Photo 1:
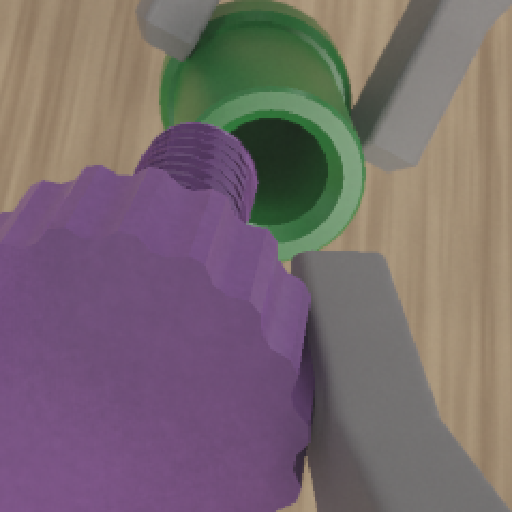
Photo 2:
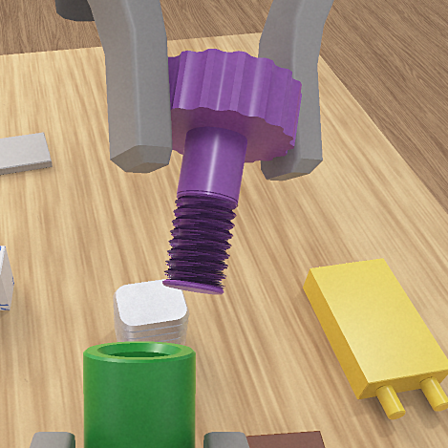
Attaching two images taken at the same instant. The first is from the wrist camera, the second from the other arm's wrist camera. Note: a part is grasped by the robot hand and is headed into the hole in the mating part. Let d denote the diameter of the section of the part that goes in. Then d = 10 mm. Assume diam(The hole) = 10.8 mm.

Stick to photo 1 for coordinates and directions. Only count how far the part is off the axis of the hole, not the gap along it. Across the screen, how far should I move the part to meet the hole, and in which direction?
6.1 mm to the right

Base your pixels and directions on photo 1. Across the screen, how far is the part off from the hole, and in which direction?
6.1 mm to the left

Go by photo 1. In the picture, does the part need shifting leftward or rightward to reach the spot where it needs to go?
It needs shifting rightward.

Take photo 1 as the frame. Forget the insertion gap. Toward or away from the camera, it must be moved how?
Away from the camera

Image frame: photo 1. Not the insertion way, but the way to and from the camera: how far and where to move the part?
5.5 mm farther from the camera

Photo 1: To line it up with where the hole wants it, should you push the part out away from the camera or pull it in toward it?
Push out

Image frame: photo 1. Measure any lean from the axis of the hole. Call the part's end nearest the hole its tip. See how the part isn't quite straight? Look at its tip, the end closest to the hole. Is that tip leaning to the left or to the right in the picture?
Right
